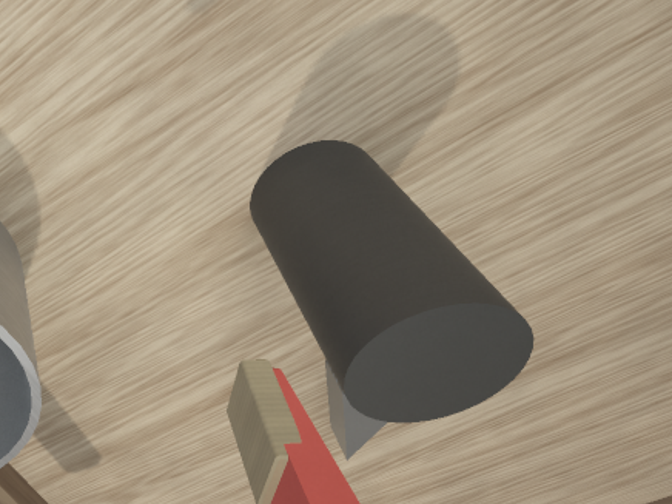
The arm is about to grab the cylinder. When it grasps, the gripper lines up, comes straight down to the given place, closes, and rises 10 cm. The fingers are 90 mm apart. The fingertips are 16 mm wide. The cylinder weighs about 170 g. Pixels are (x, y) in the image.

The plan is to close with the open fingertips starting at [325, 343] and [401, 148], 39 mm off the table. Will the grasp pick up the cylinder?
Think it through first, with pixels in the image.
Way in: clear.
The fingers overlap it by 51 mm from their tips.
Width at the pads: 50 mm
Once gripped, the pads press on it head-on.
Weight: about 170 g
Center of mass: [363, 266], 2 mm horizontally from the middle of where it's gripped
The pads can hold that.
Answer: Yes
